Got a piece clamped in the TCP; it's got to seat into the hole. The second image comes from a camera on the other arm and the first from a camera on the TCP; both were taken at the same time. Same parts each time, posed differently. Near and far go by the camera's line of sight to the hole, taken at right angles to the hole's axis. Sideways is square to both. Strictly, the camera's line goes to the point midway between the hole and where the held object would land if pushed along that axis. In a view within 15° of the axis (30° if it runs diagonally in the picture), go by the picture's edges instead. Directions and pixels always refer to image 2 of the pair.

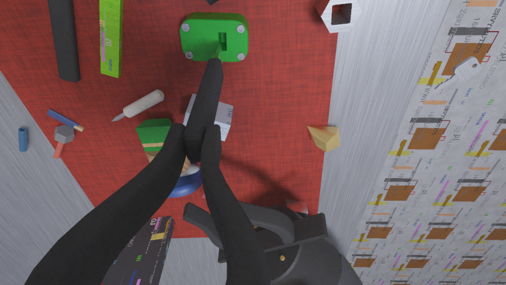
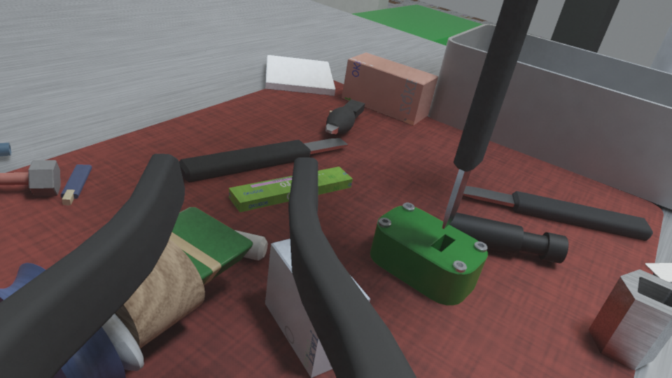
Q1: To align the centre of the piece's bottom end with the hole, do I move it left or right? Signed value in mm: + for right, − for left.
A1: 0.8
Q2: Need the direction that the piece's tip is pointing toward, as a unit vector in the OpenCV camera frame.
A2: [-0.15, 0.84, 0.53]

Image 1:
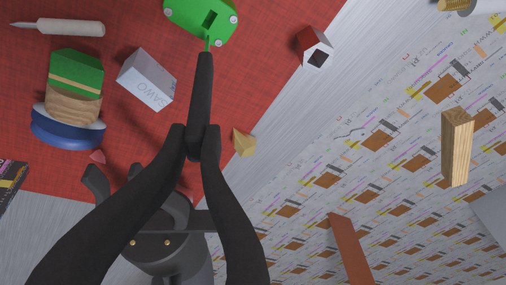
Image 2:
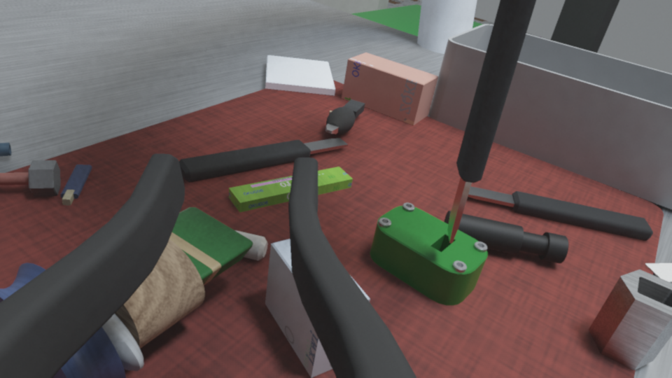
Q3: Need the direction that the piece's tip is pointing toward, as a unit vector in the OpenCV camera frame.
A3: [-0.11, 0.85, 0.51]
